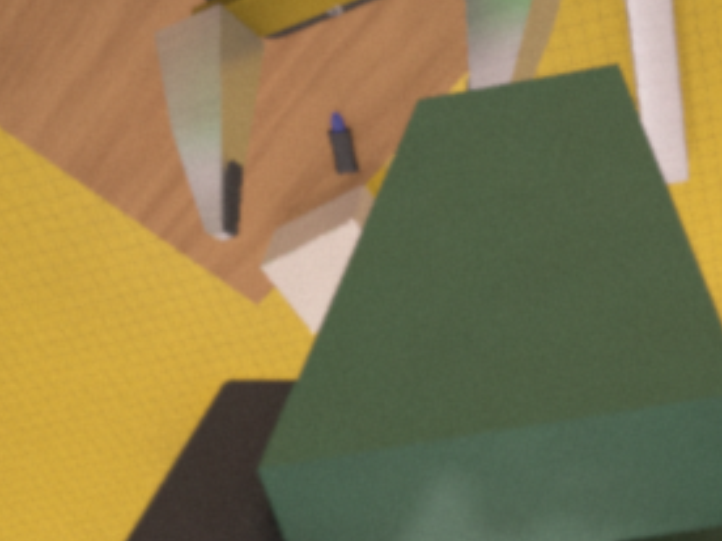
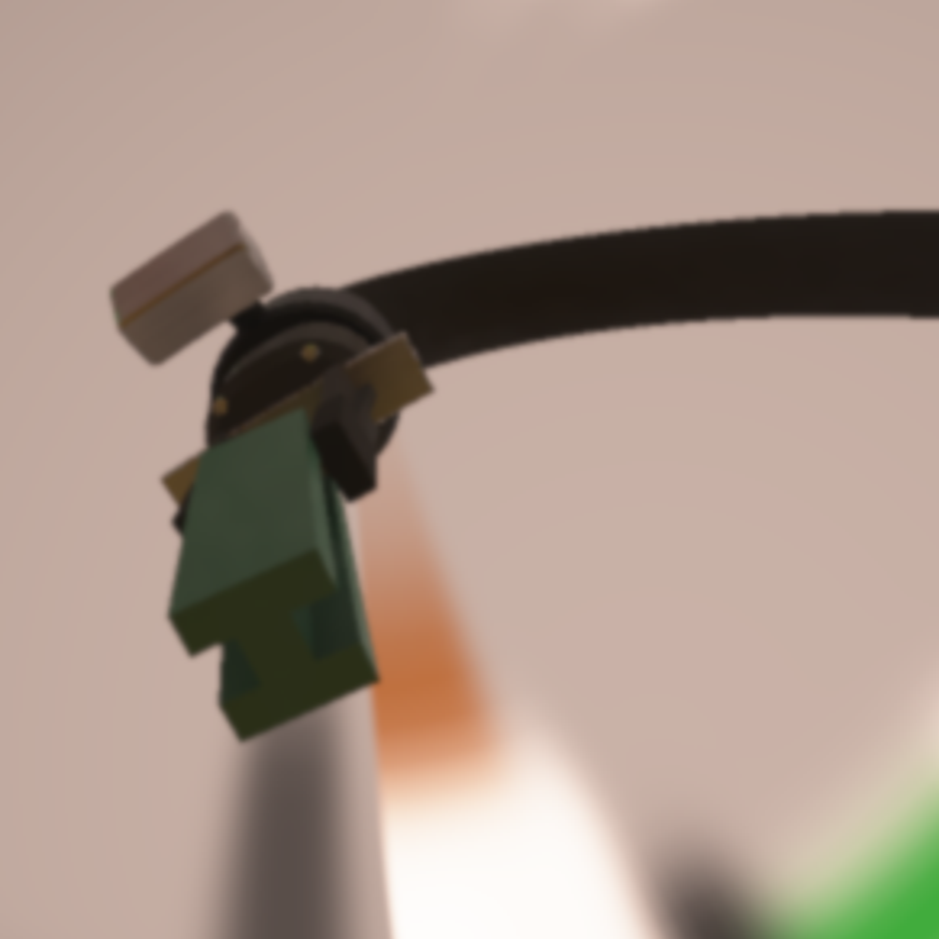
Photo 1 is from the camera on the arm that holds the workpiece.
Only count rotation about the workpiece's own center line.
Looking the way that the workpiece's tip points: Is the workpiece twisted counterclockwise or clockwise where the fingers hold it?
counterclockwise

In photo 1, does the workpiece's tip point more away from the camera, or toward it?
away
